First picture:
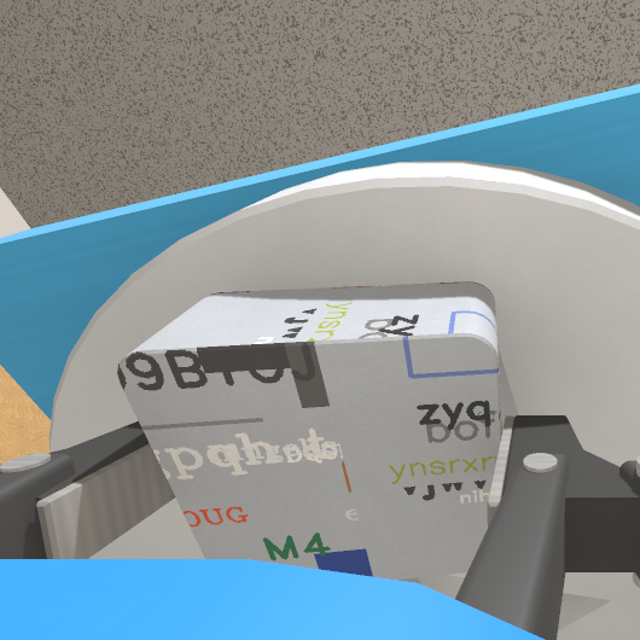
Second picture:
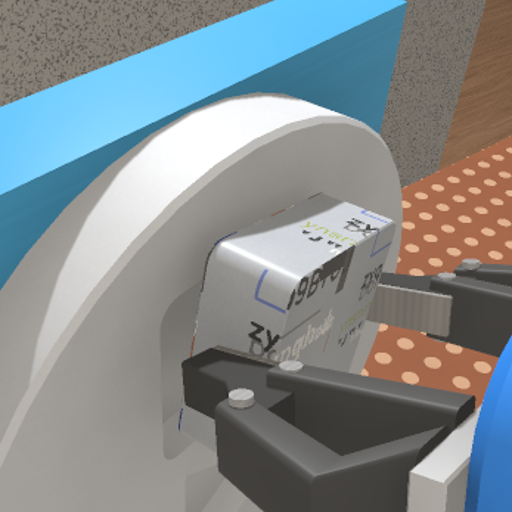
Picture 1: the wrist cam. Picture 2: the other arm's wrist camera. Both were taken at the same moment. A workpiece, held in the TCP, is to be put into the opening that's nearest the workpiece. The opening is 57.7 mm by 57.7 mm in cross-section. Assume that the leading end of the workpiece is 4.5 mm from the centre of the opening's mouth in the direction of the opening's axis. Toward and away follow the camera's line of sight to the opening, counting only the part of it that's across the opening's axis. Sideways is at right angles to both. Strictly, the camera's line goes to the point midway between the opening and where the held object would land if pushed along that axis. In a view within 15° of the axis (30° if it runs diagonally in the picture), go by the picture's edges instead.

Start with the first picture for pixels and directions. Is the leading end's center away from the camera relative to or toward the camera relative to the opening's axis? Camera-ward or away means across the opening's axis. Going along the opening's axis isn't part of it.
toward

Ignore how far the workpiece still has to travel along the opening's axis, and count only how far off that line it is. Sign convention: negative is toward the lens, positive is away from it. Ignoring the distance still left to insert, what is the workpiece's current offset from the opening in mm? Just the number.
-10.4

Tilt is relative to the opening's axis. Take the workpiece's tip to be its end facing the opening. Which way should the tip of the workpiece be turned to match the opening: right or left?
Right

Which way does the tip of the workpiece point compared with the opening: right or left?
Left

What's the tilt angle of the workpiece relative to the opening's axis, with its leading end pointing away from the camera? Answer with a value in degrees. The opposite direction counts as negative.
+2

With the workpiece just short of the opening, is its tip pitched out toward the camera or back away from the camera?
Back away from the camera

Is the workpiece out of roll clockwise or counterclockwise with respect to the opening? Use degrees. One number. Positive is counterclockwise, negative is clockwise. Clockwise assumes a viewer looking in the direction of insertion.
-12

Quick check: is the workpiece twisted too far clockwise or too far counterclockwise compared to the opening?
clockwise
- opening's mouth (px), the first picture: (395, 435)
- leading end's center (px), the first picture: (371, 404)
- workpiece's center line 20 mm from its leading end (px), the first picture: (345, 476)
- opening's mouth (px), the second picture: (234, 339)
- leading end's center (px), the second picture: (252, 310)
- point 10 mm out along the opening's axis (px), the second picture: (264, 357)
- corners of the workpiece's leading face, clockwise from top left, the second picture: (207, 243), (326, 188), (282, 356), (175, 438)
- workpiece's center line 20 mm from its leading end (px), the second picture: (320, 343)
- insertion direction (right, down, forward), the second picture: [-0.76, -0.48, 0.44]
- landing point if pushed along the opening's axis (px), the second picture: (238, 302)
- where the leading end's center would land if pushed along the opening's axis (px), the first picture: (377, 391)

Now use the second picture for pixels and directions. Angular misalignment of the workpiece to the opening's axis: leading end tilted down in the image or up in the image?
down

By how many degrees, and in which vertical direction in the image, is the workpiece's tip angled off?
3° down

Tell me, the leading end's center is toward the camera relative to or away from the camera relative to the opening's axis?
toward
